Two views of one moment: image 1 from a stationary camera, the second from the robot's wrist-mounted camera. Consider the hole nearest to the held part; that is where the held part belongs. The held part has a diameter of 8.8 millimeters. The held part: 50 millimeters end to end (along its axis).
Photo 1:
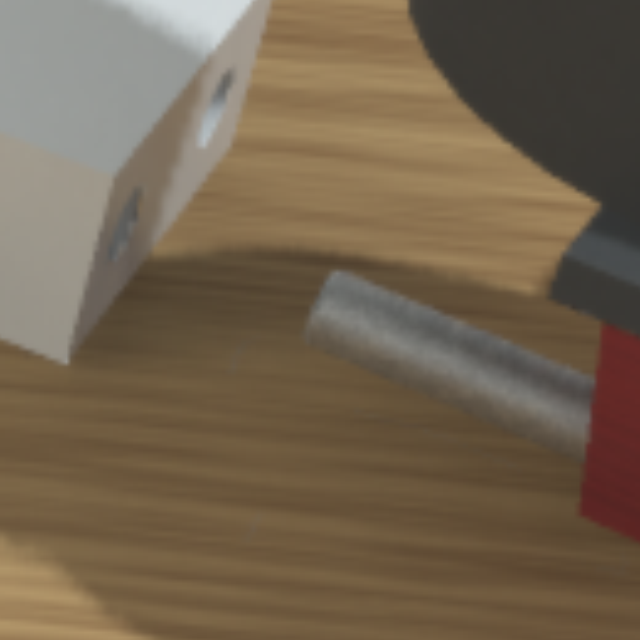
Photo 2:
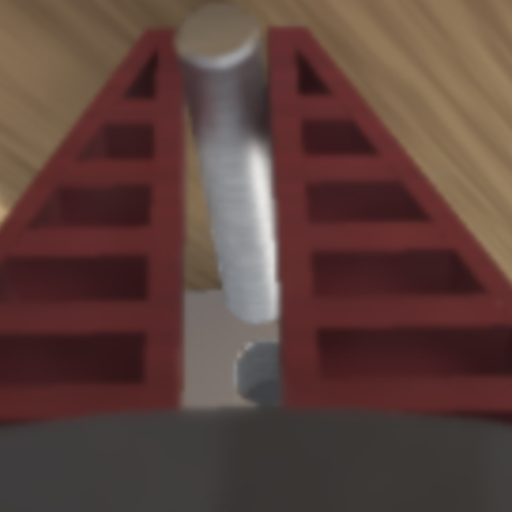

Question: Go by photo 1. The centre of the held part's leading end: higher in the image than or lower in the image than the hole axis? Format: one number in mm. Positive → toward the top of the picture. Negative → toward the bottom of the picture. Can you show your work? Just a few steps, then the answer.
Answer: Leading end at (317, 304), hole at (125, 225)
Gap along the axis ≈ 21.8 mm
Pushed straight in, it lands at (125, 229)
Its miss has a component of 4.6 px toward the bottom of the picture
Scale that way ≈ 9.17 px/mm
Offset = 4.6 / 9.17 = 0.5 mm
Answer: -0.5

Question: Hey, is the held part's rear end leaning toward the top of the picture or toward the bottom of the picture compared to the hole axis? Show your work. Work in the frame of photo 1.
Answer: Leading end at (317, 304)
20 mm back along its center line: (497, 382)
If it were straight, that would be at (499, 375)
The difference has a component of 7.2 px toward the bottom of the picture
At about 9.45 px/mm, that's 7.2 / 9.45 = 0.8 mm
Its rear end leans asin(0.8 / 20) = 2° that way, so its leading end points toward the top of the picture
Answer: Down

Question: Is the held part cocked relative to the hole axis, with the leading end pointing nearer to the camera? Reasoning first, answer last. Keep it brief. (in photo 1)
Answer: If it were straight, the held part would be seen about 82° from end-on
It's seen about 86° from end-on
Its rear end leans 86 - 82 = 4° further from the camera, so its leading end points nearer to the camera
Answer: Yes

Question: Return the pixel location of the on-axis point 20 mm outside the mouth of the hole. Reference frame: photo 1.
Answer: (302, 293)

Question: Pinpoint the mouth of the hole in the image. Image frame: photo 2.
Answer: (267, 372)

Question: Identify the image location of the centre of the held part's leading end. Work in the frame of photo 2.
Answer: (258, 293)

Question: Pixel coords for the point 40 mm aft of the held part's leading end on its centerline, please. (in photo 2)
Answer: (226, 93)

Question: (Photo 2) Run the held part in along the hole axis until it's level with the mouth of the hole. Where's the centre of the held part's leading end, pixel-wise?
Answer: (265, 366)

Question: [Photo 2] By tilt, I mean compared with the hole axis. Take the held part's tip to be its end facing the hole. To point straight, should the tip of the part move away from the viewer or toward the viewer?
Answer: away

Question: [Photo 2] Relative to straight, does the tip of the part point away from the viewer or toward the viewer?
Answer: toward
